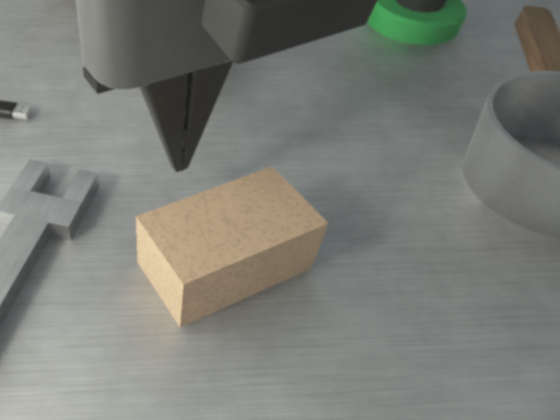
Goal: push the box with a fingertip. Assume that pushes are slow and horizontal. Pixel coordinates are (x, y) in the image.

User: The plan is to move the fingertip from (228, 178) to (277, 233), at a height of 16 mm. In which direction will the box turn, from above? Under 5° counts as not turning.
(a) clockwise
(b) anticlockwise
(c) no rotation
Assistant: a
